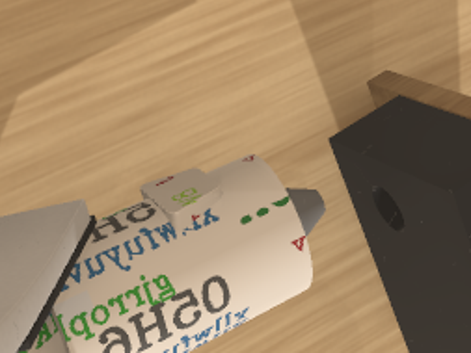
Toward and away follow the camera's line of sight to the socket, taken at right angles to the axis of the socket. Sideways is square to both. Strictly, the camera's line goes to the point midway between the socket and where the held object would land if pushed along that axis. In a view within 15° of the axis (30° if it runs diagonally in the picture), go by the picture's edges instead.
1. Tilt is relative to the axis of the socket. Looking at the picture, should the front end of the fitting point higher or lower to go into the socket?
higher
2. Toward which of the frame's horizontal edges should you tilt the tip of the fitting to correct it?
Toward the top edge
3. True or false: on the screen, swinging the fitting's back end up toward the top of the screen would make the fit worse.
True
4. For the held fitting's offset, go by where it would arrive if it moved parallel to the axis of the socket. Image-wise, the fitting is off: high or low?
High
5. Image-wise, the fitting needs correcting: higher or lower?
Lower
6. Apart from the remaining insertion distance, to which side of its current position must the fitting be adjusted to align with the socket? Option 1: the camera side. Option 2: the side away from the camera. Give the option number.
2
